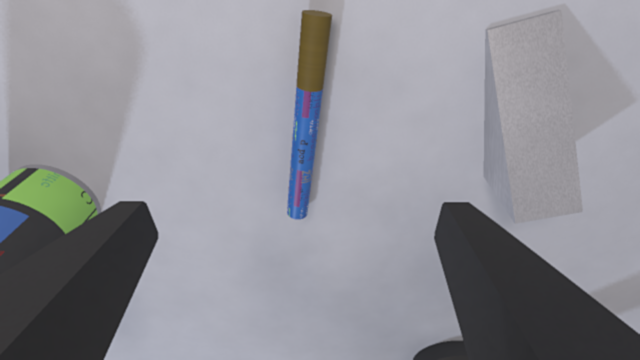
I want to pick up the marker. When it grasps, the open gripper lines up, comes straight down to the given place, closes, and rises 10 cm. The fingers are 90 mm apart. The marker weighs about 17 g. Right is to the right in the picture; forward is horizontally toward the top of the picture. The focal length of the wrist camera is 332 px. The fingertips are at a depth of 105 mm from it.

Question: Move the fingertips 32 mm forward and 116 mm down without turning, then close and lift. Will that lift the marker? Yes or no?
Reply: Yes

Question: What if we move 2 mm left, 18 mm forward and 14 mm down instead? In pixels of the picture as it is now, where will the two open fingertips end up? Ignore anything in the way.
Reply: (149, 147) and (433, 147)

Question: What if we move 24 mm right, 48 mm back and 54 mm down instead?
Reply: (266, 217) and (436, 217)

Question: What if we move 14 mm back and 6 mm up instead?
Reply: (157, 263) and (433, 265)
